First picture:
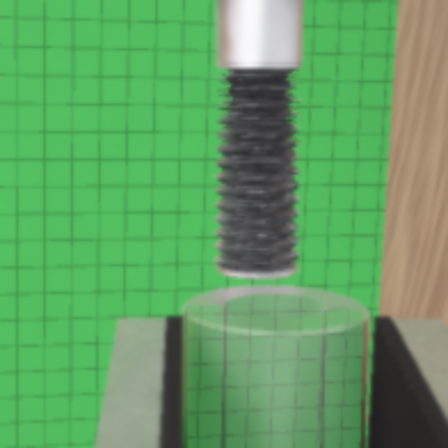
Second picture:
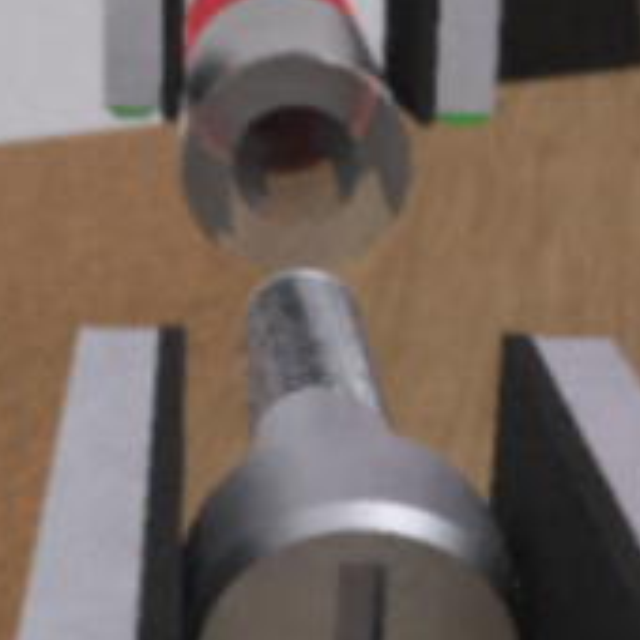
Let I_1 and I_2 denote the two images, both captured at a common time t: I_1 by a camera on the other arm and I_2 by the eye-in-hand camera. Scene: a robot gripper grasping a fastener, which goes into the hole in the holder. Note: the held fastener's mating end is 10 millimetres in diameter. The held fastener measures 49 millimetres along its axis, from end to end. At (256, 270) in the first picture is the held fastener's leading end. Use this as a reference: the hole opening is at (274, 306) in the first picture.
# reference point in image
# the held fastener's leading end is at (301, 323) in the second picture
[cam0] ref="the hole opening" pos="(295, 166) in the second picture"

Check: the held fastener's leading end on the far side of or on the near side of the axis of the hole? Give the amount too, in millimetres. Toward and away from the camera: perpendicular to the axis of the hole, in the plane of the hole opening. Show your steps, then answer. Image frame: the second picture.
The second picture: tip at (301, 323), hole at (295, 166)
The first picture: tip at (256, 270), hole at (274, 306)
Let g be the gap along the axis, d the offset away from the second picture's camera, and s the offset to the right in the second picture
s ≈ -1.8 mm
In the second picture it looks 12.8 mm out along the axis: 0.28 g + 0.96 d + 0.02 s = 12.8
In the first picture it looks 4.0 mm out along the axis: 0.97 g + 0.24 d - 0.07 s = 4.0
Solving: g = 0.7 mm, d = 13.2 mm
So: 13.2 mm to the far side
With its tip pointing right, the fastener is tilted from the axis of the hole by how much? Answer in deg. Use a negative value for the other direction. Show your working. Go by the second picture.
Tip at (301, 323)
30 mm back along its center line: (329, 498)
If it were straight, that would be at (329, 498)
The difference has a component of 0.0 px right
At about 15.59 px/mm, that's 0.0 / 15.59 = 0.0 mm
Its rear end leans asin(0.0 / 30) = 0° that way
So: 0
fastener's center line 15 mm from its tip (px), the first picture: (258, 140)
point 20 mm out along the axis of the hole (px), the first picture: (277, 108)
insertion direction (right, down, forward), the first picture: [0.00, 0.99, 0.14]
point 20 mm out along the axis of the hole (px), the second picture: (312, 248)
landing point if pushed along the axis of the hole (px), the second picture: (300, 319)
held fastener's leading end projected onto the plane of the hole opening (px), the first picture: (256, 277)
